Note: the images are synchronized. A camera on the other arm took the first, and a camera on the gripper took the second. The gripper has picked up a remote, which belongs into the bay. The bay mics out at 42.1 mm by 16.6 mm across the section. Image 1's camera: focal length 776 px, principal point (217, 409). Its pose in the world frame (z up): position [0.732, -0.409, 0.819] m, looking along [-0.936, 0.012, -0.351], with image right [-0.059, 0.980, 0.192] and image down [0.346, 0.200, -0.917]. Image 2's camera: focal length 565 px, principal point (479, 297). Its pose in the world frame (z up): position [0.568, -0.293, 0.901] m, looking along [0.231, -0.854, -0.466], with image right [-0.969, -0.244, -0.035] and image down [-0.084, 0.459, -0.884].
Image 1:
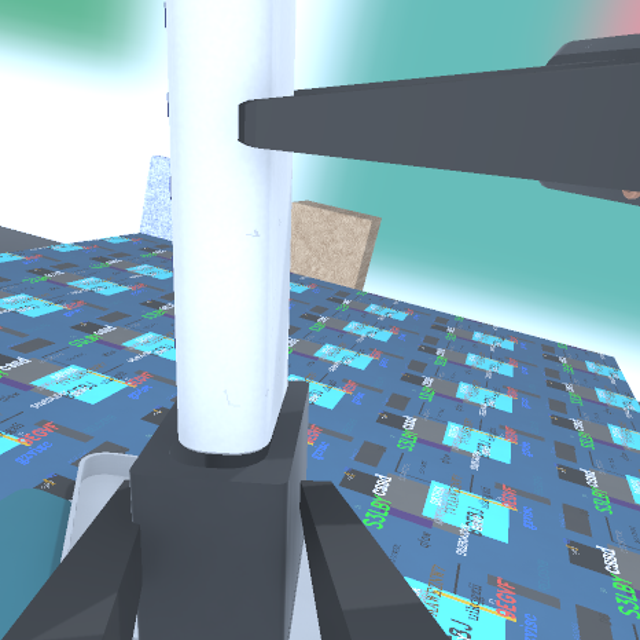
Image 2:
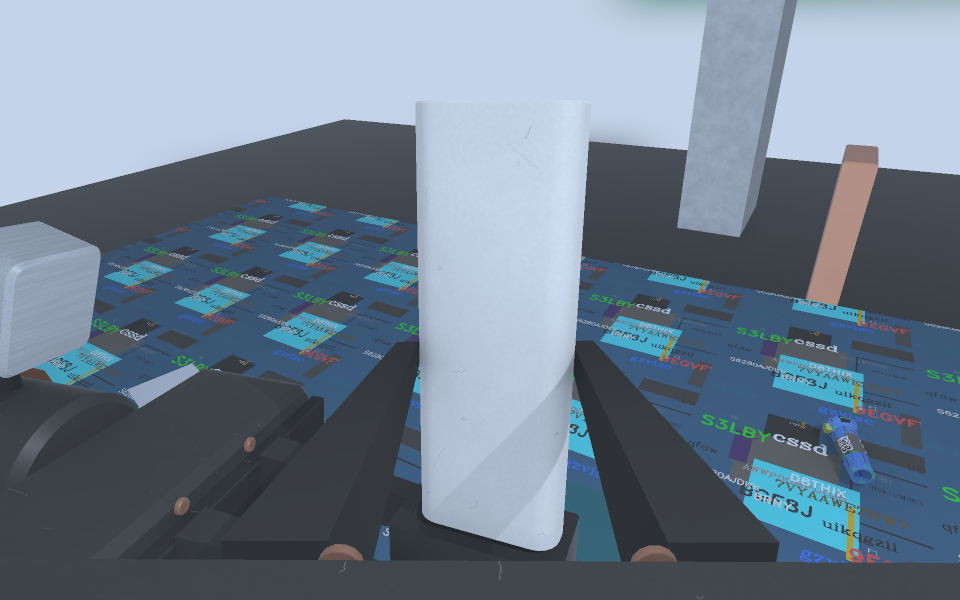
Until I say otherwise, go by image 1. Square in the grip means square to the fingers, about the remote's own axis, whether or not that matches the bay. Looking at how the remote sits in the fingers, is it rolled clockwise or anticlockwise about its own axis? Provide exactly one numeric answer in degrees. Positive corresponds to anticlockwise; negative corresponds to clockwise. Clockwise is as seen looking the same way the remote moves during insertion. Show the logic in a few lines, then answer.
Across its tip, its midline runs from (199, 409) to (276, 413)
Square in the fingers, that would run from (199, 414) to (275, 409)
So it's rolled about 20° clockwise
Final answer: -20
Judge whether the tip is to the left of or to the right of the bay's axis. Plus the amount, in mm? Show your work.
Tip at (237, 411), bay at (231, 420)
Gap along the axis ≈ 1.0 mm
Pushed straight in, it lands at (237, 416)
Its miss has a component of 5.9 px to the right
Scale that way ≈ 5.39 px/mm
Offset = 5.9 / 5.39 = 1.1 mm
Final answer: Right, 1.1 mm
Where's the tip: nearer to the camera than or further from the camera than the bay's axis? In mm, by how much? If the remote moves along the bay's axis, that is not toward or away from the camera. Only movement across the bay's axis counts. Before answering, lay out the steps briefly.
Image 1: tip at (237, 411), bay at (231, 420)
Image 2: tip at (490, 519), bay at (484, 519)
Let g be the gap along the axis, d the offset away from image 1's camera, and s the offset to the right in image 1
s ≈ 1.1 mm
In image 1 it looks 1.7 mm out along the axis: 0.93 g + 0.36 d = 1.7
In image 2 it looks 1.8 mm across the axis (right is positive): 0.98 d - 0.19 s = 1.8
Solving: g = 1.0 mm, d = 2.0 mm
Final answer: Further, 2.0 mm
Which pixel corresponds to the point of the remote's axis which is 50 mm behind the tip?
(237, 125)
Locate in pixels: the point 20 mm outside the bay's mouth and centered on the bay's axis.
(231, 314)
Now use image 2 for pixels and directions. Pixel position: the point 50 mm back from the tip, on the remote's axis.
(494, 358)
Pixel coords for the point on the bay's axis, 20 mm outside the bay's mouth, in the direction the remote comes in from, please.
(485, 459)
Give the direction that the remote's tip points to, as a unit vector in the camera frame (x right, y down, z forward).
[-0.01, 0.96, 0.28]
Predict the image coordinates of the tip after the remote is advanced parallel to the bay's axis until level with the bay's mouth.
(490, 522)
